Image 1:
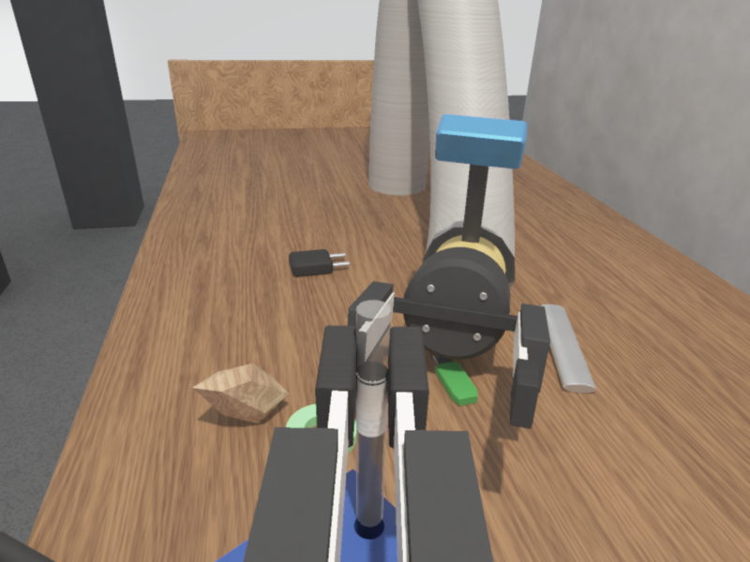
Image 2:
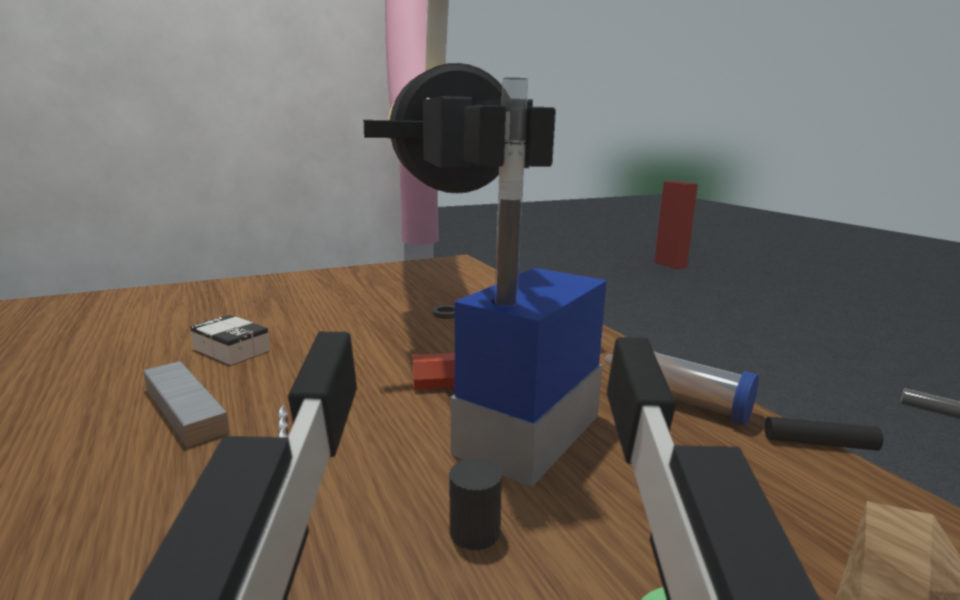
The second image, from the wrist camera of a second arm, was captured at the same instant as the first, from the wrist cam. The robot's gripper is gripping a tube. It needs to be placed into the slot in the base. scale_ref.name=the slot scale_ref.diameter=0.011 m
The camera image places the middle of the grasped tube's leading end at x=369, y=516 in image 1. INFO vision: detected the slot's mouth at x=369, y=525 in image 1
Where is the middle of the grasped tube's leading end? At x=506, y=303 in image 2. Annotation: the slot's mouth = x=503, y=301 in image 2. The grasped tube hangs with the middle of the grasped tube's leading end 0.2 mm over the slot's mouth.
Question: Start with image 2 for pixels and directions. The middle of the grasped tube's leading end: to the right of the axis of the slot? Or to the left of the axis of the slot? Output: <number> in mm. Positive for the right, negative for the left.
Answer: +1.0

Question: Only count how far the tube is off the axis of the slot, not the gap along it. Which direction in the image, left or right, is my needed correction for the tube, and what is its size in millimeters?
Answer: Left, 1.0 mm

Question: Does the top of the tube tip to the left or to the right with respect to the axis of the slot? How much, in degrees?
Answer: right, 0.6°

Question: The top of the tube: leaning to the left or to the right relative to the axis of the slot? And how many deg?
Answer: right, 0.6°

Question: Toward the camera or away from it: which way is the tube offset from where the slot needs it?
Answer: Toward
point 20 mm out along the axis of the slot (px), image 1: x=370, y=487
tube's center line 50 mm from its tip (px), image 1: x=371, y=412
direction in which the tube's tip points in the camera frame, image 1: [-0.01, 0.86, 0.50]
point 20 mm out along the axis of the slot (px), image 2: x=504, y=256
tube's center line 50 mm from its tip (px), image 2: x=510, y=183
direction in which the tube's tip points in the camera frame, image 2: [-0.02, 0.95, 0.31]
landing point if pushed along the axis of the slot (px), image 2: x=506, y=304
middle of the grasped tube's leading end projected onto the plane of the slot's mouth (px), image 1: x=369, y=516
